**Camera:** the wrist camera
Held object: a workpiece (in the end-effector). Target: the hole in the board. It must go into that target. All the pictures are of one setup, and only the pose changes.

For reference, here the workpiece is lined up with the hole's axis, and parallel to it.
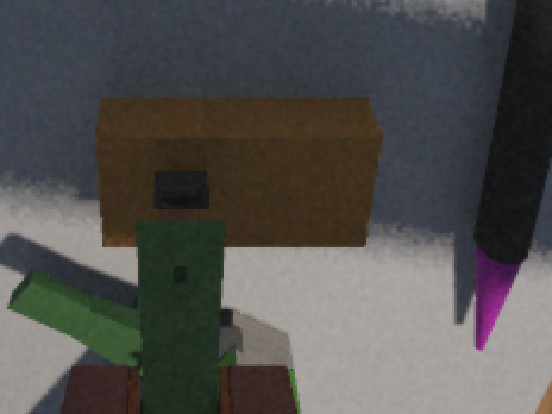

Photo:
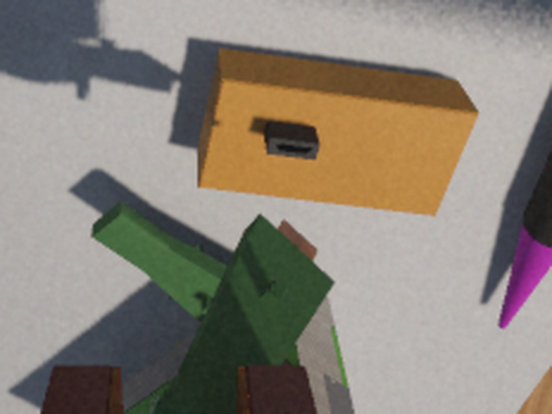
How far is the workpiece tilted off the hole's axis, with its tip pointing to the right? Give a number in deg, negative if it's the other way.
+31.2
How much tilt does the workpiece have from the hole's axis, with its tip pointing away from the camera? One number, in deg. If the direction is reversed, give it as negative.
+8.4
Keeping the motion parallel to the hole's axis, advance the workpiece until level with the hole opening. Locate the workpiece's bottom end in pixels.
[283, 158]

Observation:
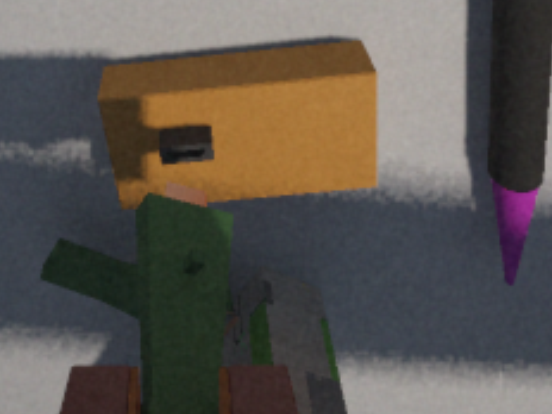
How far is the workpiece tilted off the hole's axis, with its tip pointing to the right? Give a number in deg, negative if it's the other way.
+1.0
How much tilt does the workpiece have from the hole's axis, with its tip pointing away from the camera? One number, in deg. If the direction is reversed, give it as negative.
-11.3
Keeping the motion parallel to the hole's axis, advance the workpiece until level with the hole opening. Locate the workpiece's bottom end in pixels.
[185, 149]

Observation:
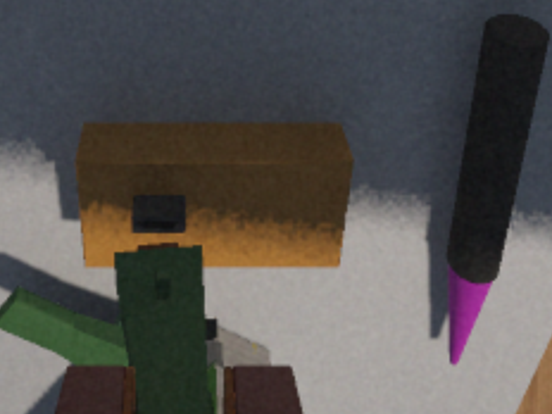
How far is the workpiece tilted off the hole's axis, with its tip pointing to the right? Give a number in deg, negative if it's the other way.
-5.7
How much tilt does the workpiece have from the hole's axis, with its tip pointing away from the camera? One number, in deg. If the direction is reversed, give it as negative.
+14.0
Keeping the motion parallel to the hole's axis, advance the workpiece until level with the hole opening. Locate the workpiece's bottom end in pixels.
[158, 224]
